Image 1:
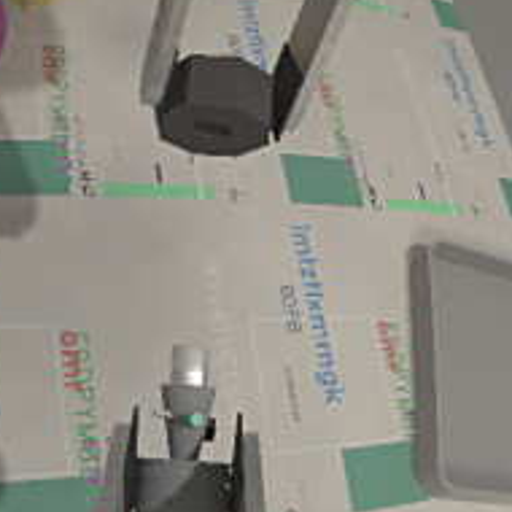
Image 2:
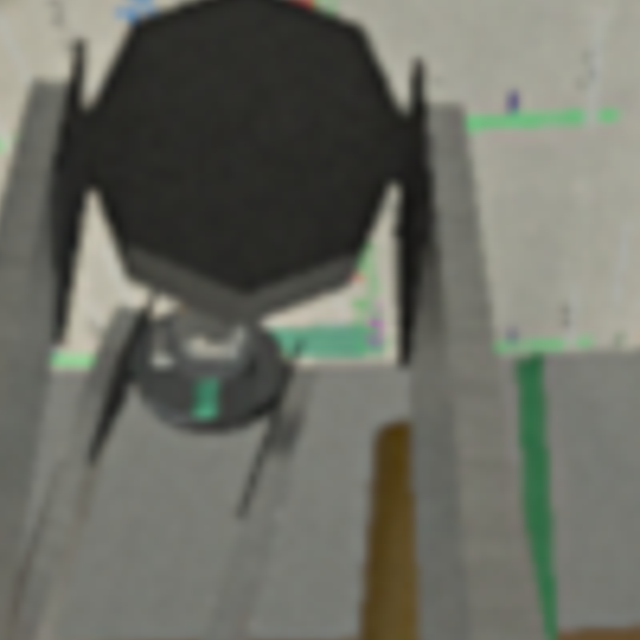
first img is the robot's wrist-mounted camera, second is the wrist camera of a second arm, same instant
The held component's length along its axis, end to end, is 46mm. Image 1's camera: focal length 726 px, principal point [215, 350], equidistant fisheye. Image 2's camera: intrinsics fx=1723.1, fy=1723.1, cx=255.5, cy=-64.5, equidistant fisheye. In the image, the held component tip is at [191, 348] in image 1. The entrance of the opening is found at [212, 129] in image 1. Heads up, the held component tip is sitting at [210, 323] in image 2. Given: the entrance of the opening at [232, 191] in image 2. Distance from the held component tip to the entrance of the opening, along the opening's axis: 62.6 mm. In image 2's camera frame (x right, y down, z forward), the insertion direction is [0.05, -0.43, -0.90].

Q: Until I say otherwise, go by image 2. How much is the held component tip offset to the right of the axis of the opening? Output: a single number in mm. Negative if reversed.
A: -1

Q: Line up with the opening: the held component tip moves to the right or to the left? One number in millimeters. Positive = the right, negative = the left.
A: 1

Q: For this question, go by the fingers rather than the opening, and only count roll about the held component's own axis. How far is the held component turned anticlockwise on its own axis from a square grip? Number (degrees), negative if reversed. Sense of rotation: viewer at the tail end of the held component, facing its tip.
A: -14

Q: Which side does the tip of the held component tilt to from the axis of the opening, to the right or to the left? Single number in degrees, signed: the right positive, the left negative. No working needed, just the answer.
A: -1
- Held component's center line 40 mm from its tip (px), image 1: [181, 505]
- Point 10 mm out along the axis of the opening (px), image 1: [209, 161]
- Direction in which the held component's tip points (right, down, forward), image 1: [0.06, -0.98, 0.16]
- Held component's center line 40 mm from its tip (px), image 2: [208, 374]
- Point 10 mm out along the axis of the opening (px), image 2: [228, 217]
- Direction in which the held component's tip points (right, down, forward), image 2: [0.03, -0.43, -0.90]
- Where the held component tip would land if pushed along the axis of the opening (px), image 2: [225, 198]
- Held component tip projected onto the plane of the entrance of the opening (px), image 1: [210, 127]
